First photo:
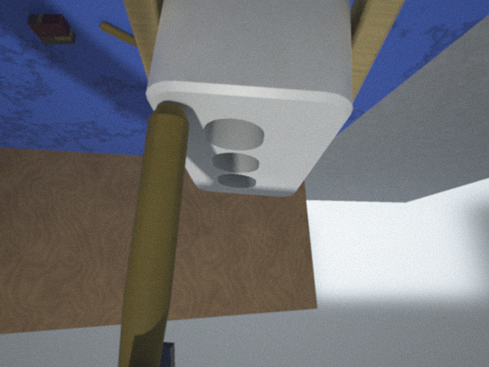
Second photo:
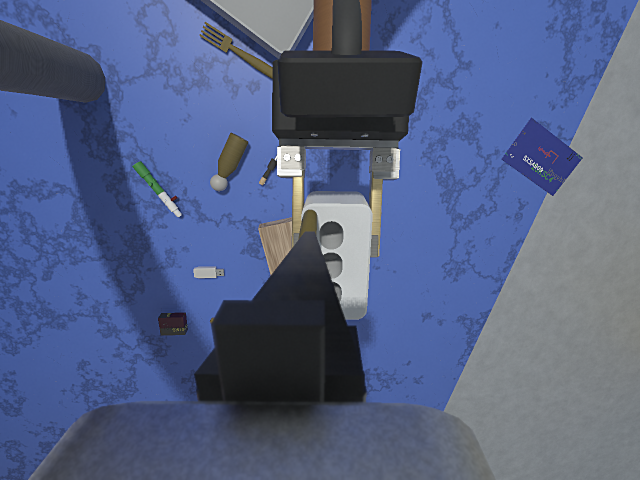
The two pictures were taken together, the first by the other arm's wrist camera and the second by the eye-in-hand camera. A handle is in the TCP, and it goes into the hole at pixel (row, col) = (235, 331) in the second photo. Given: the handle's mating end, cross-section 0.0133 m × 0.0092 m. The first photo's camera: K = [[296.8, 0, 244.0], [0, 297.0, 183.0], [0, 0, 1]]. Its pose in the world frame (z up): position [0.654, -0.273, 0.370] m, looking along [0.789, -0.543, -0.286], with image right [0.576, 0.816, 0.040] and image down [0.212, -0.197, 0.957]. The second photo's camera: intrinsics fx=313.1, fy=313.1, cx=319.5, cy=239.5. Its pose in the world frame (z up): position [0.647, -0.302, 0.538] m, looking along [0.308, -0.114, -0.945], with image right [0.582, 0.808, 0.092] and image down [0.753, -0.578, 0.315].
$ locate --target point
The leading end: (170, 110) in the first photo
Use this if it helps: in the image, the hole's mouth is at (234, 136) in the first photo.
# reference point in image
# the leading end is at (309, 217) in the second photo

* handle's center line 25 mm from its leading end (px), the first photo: (157, 215)
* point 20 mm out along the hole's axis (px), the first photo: (227, 206)
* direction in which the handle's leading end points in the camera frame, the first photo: [0.06, -0.97, 0.22]
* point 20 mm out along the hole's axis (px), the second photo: (331, 245)
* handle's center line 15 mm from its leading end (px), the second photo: (308, 224)
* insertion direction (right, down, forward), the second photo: [0.03, -0.33, 0.94]
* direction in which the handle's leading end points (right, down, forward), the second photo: [0.01, -0.38, 0.92]
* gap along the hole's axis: 0.6 mm
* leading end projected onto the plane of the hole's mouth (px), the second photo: (309, 216)
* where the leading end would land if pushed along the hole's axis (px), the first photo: (170, 107)

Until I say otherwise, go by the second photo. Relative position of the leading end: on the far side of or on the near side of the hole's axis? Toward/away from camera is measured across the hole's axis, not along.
near side

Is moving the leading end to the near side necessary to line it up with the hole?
no

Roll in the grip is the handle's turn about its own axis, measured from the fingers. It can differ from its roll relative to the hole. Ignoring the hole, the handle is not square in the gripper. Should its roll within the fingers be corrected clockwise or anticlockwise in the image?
Anticlockwise

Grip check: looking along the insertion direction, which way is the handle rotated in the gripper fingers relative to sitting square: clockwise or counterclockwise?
Clockwise

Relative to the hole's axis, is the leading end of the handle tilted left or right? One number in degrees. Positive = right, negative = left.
-1.2

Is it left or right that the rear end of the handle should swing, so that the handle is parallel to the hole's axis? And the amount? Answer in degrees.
1.2° left

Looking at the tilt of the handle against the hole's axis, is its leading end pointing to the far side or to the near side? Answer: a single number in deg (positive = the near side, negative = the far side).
3.2

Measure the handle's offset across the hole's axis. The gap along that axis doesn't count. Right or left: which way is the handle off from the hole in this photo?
It's off to the left.

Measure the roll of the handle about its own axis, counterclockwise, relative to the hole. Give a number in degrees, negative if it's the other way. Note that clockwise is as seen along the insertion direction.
-18.5
